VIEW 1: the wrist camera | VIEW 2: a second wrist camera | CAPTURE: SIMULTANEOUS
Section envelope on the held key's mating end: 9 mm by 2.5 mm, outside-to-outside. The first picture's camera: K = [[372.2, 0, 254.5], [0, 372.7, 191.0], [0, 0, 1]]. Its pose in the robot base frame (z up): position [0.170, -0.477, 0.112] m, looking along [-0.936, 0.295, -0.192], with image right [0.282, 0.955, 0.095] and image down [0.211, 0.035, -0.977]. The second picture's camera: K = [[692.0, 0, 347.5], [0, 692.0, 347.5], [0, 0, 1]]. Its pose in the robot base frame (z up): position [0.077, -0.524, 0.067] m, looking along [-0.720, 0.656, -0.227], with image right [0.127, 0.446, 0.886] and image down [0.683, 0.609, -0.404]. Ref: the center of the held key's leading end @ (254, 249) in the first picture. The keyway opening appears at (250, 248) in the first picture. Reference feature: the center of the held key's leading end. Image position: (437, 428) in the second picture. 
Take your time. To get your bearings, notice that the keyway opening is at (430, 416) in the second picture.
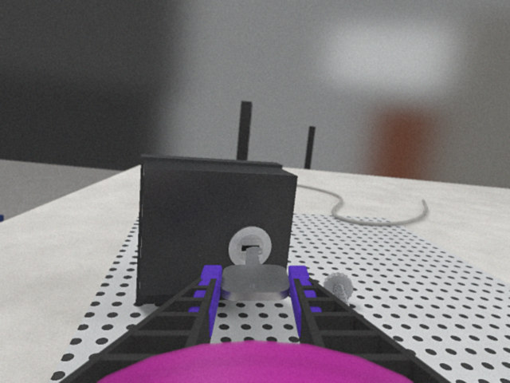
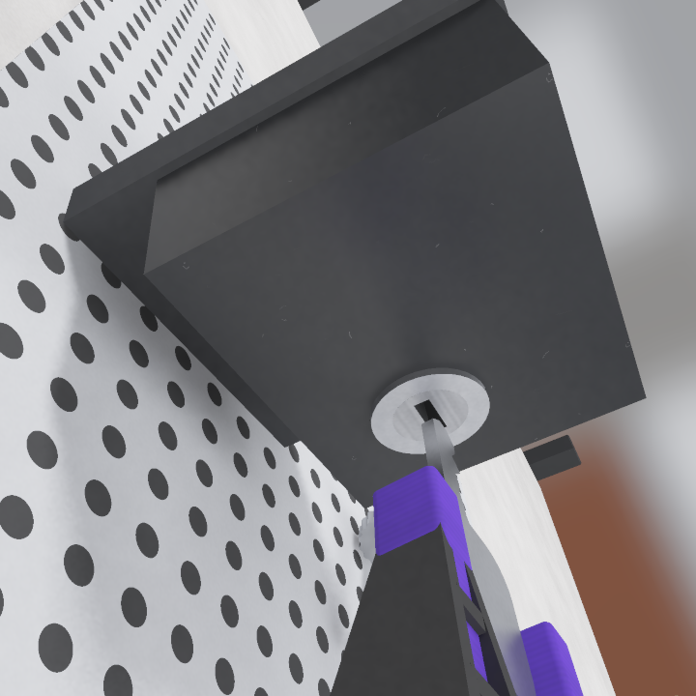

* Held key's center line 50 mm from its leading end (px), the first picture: (254, 292)
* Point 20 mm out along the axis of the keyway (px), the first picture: (261, 262)
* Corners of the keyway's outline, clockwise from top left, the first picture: (241, 245), (259, 245), (258, 250), (241, 251)
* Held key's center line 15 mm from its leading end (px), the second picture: (446, 478)
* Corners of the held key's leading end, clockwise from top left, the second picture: (428, 426), (439, 420), (446, 430), (434, 435)
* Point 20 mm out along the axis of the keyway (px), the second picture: (455, 502)
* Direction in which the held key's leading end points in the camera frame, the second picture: [0.00, -0.48, 0.88]
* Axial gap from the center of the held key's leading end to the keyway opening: 0.0017 m
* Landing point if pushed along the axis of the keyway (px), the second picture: (435, 421)
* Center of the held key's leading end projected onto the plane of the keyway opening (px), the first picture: (254, 247)

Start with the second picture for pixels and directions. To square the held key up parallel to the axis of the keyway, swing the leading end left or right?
Left

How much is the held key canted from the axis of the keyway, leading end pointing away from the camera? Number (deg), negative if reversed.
16.2

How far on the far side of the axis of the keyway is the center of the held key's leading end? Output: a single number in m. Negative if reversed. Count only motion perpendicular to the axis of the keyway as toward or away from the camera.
0.0020

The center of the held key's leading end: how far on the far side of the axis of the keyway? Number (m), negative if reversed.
0.0020

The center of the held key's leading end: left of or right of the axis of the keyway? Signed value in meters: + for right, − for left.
0.0006

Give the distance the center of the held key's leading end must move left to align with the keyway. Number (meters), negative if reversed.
0.0006

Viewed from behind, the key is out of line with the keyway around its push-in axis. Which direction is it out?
Counterclockwise

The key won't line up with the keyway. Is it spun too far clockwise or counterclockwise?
It's spun 5.4° too far counterclockwise.

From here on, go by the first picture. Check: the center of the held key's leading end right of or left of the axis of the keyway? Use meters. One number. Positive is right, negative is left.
0.0020

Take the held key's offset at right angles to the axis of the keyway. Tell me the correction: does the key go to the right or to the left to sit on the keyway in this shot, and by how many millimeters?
To the left, 2.0 millimeters

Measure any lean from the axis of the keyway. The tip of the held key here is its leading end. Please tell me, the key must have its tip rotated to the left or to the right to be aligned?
To the left.

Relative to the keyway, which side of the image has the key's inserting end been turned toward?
Right
